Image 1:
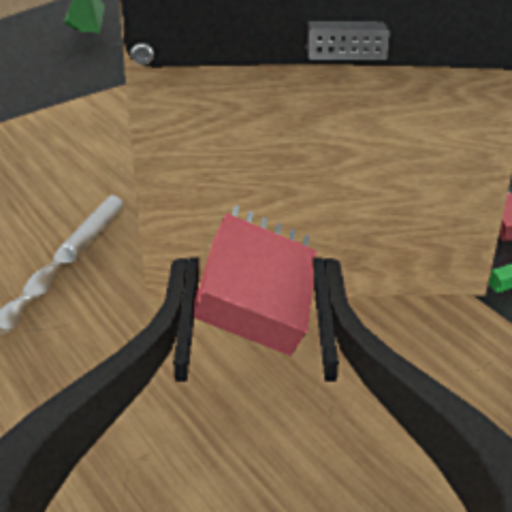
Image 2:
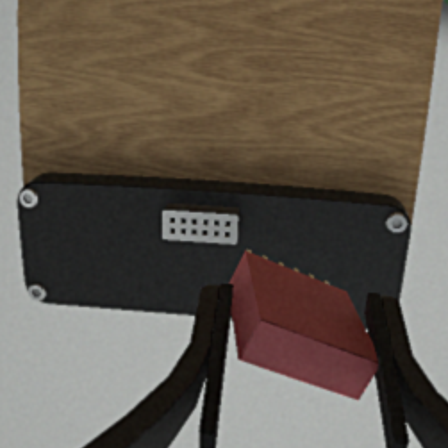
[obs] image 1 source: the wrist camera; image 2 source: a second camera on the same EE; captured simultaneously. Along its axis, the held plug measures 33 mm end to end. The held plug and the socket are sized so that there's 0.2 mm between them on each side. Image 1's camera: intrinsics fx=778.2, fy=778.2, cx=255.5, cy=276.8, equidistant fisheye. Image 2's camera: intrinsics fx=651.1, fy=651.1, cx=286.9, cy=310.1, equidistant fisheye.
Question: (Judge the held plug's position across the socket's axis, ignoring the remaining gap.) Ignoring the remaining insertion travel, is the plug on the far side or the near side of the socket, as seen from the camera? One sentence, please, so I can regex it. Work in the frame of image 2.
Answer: It is on the near side.
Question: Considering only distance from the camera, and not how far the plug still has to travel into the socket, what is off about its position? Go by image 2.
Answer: It is too close to the camera
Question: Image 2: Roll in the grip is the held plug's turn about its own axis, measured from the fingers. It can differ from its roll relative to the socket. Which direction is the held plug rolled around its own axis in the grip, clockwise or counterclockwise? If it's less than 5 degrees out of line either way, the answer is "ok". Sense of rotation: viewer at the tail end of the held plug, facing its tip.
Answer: Clockwise
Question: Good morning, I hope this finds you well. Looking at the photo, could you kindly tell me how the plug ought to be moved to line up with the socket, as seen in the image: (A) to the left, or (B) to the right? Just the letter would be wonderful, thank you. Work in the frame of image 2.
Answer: A
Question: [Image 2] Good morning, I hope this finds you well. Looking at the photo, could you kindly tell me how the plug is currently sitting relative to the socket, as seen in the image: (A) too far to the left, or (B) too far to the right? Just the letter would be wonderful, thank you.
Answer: B
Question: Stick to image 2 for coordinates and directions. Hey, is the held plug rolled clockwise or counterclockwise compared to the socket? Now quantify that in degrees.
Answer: 22 degrees clockwise
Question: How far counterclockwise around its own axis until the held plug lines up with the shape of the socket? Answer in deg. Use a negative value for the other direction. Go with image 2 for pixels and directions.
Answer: 22
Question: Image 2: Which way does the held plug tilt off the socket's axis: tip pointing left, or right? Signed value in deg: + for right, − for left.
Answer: -9
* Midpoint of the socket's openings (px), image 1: (348, 44)
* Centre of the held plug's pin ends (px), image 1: (268, 227)
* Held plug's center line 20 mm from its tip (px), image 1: (257, 282)
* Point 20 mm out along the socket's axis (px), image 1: (358, 70)
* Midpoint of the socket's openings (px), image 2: (199, 227)
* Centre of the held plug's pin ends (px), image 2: (283, 275)
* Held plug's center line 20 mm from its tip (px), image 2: (298, 322)
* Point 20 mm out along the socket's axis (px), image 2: (189, 251)
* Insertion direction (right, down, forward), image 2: [0.02, -0.46, 0.89]
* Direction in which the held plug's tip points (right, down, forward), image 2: [-0.14, -0.46, 0.88]
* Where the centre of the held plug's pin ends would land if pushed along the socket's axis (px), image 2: (290, 179)
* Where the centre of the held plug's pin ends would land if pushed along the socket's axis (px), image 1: (257, 98)
